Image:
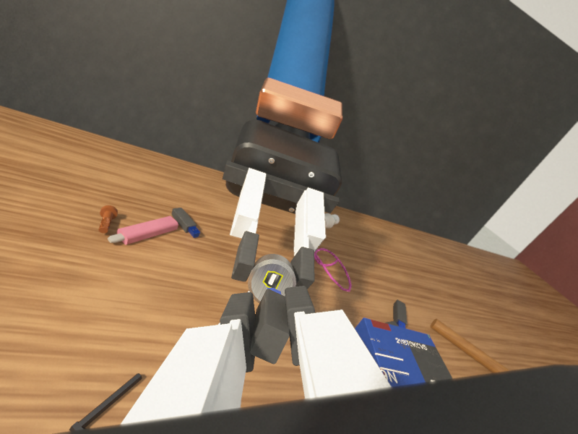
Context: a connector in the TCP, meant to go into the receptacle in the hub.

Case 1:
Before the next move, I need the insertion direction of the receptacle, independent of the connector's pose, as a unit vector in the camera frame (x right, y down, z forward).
[-0.05, -0.05, 1.00]

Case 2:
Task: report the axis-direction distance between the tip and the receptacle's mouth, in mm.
17

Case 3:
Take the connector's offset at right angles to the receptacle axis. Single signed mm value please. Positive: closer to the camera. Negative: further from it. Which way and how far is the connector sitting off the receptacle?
-3

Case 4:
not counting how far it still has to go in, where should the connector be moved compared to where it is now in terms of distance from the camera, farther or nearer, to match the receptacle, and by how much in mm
nearer, 3 mm

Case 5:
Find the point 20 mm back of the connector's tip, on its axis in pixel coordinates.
(270, 310)

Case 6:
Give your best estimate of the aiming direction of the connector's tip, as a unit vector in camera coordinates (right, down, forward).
[-0.06, -0.05, 1.00]

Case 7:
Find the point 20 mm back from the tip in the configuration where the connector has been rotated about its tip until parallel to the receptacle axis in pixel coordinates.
(270, 310)

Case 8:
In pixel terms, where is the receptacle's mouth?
(272, 279)

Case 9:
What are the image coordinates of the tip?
(271, 295)

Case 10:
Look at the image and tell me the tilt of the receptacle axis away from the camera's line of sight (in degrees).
16
